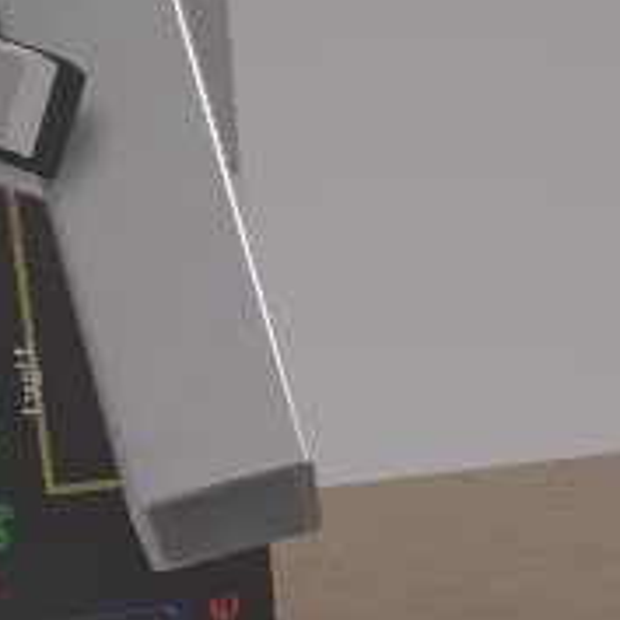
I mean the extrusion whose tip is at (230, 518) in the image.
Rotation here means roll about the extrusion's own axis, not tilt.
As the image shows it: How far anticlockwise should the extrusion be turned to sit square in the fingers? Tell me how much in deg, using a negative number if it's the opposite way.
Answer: +28
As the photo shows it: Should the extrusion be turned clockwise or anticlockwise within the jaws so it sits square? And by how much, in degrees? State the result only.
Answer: anticlockwise, 28°
